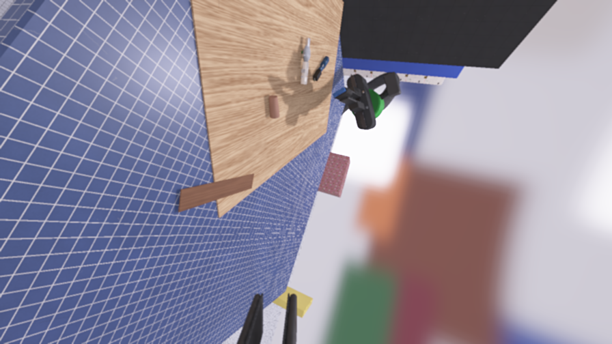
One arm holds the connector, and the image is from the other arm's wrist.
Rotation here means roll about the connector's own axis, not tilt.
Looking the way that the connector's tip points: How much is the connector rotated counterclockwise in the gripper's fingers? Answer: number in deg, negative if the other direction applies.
-8
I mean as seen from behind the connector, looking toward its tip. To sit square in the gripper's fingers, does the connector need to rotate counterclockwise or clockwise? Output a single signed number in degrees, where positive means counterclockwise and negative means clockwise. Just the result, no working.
8
